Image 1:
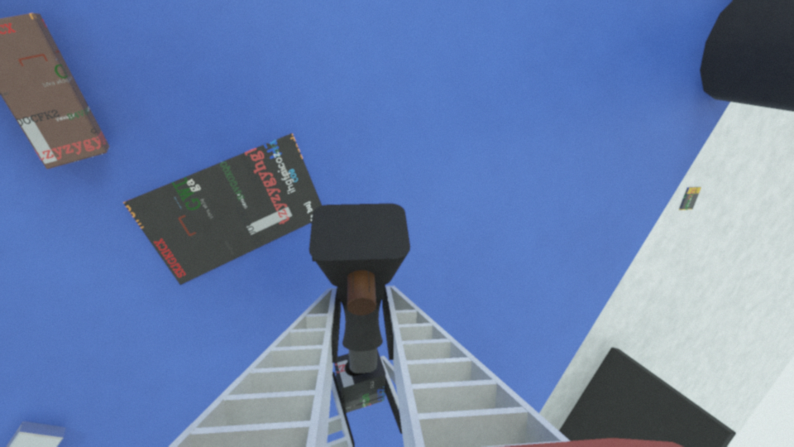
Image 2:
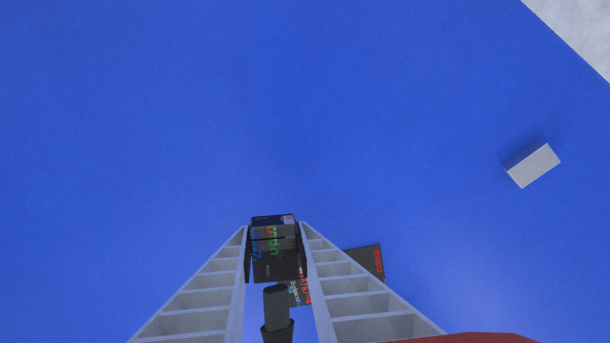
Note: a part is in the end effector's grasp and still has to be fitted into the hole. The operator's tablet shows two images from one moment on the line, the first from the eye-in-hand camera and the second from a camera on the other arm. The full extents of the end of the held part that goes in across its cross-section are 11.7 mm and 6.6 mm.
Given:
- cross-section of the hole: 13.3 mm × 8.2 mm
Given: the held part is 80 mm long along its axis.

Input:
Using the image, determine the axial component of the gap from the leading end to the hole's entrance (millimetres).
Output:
5.6
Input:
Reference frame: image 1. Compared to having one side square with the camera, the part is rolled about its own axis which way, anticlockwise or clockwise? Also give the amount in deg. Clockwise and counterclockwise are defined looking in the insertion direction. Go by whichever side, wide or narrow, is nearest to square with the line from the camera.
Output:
0.0°
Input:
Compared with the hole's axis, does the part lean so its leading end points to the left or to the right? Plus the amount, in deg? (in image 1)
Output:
0.1° left
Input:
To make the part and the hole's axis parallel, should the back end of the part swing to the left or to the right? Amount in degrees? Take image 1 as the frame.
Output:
0.1° left
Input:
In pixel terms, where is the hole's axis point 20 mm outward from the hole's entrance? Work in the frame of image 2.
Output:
(278, 312)
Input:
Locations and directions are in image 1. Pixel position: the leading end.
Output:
(363, 365)
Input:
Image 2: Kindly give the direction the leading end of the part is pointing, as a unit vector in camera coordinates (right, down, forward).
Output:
[-0.04, -0.98, -0.20]
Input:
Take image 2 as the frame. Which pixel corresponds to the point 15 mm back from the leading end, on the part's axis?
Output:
(277, 318)
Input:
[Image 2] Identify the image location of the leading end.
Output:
(275, 288)
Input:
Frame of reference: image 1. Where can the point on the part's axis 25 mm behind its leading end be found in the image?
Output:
(362, 332)
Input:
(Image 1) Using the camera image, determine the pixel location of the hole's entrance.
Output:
(359, 365)
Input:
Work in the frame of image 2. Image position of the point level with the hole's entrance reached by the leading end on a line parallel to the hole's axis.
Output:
(274, 277)
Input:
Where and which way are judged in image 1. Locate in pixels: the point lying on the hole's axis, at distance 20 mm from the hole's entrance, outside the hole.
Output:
(358, 340)
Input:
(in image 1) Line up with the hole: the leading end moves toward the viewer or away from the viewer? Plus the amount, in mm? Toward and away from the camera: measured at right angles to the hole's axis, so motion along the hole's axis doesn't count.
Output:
3.3 mm away
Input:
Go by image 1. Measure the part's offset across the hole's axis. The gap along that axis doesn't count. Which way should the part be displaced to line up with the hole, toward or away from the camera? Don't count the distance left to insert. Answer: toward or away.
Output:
away
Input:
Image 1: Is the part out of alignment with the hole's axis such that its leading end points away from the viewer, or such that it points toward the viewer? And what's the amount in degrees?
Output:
0.0°
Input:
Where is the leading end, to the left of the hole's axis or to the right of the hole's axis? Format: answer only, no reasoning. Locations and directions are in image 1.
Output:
right
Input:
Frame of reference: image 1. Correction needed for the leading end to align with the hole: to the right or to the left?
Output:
left
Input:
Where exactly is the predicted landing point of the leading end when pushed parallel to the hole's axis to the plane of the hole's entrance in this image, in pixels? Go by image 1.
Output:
(363, 372)
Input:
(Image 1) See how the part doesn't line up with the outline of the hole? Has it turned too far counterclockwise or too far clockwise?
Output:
clockwise
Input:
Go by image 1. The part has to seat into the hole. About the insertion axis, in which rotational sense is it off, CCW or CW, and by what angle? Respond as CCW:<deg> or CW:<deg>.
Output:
CW:14.5
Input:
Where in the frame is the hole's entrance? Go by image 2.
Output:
(276, 272)
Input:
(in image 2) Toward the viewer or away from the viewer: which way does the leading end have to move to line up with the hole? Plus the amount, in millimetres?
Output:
3.6 mm away
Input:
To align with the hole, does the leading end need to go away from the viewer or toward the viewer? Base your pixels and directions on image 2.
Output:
away
